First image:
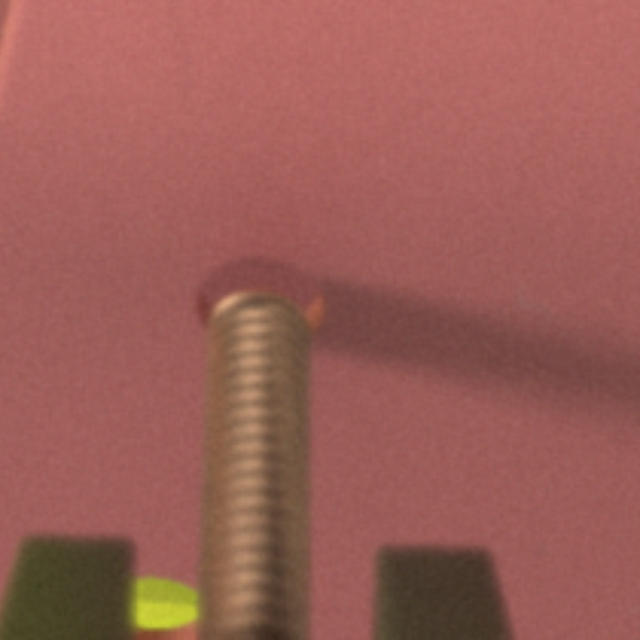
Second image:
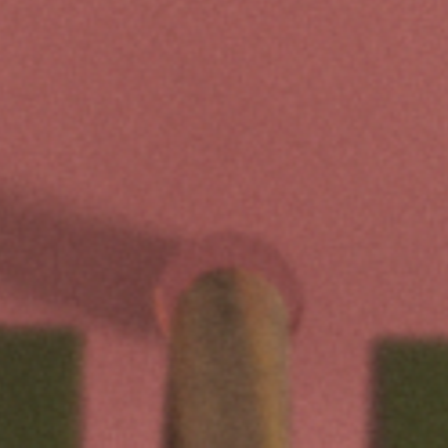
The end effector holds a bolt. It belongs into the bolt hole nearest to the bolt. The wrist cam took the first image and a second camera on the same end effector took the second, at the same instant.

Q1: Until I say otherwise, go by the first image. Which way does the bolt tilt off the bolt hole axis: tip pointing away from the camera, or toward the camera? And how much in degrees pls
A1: Toward, 2 deg
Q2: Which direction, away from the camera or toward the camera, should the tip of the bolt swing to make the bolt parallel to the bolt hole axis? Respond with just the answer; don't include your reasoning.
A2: Away
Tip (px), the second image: (229, 321)
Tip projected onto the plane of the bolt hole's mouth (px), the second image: (229, 307)
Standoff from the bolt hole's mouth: 1.5 mm
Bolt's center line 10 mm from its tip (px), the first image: (256, 485)
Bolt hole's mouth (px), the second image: (230, 301)
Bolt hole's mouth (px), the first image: (259, 305)
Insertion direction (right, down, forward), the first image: [0.03, -0.53, 0.85]
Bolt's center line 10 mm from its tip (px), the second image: (226, 411)
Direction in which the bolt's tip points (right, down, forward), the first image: [0.03, -0.57, 0.82]
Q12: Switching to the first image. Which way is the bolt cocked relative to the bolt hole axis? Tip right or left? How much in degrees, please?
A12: 0 deg
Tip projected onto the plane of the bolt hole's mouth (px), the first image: (260, 301)
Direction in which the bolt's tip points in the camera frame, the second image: [0.02, -0.06, 1.00]
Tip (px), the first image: (259, 322)
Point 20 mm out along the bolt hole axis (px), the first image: (252, 636)
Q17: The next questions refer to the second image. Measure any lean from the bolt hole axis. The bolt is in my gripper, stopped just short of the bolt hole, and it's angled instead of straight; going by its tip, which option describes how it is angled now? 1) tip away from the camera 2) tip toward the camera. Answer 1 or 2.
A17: 1
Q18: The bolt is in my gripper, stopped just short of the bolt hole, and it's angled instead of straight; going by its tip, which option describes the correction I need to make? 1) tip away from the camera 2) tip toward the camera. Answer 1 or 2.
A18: 2
